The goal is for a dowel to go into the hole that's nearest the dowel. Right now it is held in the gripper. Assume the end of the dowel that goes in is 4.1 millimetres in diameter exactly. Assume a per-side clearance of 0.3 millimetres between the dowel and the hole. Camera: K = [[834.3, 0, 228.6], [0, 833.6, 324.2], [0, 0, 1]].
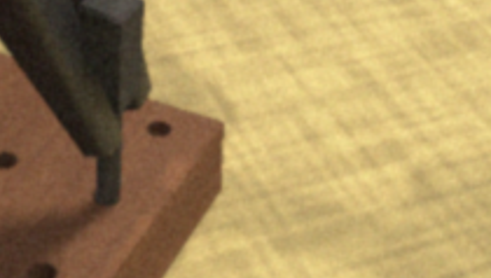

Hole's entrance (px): (105, 195)
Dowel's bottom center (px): (108, 197)
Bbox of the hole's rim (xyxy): [91, 186, 119, 204]
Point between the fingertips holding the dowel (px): (120, 124)
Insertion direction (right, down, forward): [-0.04, 0.63, 0.78]
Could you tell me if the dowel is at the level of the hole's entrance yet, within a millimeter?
Yes
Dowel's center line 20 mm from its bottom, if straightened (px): (98, 98)
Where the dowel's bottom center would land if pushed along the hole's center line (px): (108, 199)
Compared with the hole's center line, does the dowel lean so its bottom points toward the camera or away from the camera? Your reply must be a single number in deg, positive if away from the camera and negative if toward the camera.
6
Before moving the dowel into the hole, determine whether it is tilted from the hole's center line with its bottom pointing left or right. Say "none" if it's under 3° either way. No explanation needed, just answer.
Left
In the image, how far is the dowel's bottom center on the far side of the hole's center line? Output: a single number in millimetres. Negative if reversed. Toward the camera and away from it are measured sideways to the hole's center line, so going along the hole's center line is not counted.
-1.0
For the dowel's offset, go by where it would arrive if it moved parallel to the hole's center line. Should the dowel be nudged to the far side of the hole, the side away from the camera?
Yes
